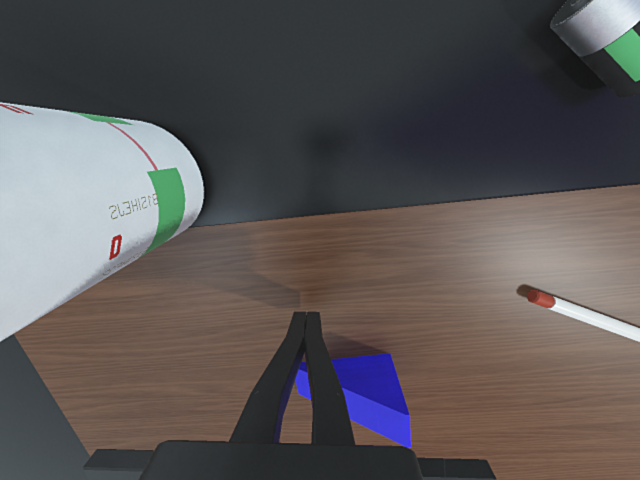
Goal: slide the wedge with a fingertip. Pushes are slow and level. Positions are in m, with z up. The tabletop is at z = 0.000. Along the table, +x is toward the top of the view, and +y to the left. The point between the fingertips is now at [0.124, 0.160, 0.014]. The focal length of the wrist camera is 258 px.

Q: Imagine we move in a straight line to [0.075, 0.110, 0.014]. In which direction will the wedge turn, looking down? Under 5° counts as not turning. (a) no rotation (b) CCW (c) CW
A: c
